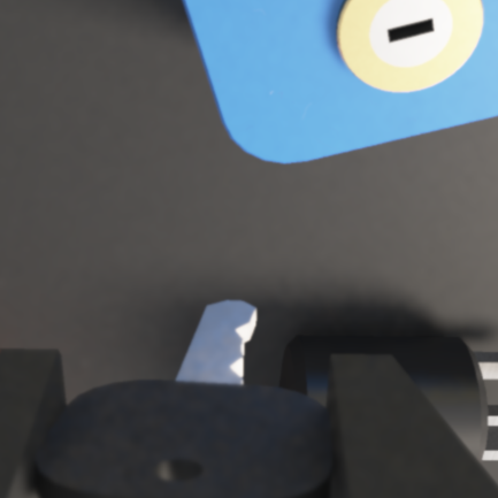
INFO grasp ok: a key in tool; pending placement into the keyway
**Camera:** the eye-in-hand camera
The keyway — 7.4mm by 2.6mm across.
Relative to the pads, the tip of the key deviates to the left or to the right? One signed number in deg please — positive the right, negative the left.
4

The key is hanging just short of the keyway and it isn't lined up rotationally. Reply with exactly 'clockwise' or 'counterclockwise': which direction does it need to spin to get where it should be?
counterclockwise

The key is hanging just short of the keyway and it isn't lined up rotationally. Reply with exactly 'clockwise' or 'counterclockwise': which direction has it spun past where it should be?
clockwise

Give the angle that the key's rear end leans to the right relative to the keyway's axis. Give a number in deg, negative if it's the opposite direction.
-1

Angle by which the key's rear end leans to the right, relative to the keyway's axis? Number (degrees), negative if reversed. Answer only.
-1

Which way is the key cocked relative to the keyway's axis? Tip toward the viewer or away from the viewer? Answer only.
Away

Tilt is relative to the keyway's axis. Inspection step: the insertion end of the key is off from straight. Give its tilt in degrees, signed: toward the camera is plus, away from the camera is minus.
-30°

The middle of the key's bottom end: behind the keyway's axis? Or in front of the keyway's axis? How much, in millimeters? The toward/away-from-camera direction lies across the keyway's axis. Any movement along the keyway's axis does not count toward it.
Behind, 10 mm

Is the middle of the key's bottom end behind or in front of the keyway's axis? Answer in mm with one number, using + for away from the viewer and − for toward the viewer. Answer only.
10

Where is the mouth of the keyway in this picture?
(410, 30)

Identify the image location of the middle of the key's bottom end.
(234, 308)

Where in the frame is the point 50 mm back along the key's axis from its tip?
(183, 472)

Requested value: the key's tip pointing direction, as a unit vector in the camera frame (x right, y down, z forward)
[0.09, -0.26, 0.96]

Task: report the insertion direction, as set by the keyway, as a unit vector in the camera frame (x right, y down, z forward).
[-0.04, -0.69, 0.72]

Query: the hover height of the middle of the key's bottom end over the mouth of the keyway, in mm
44 mm

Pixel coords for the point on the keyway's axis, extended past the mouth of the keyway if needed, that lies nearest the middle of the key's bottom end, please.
(472, 202)

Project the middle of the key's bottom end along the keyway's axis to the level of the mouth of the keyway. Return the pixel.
(224, 127)
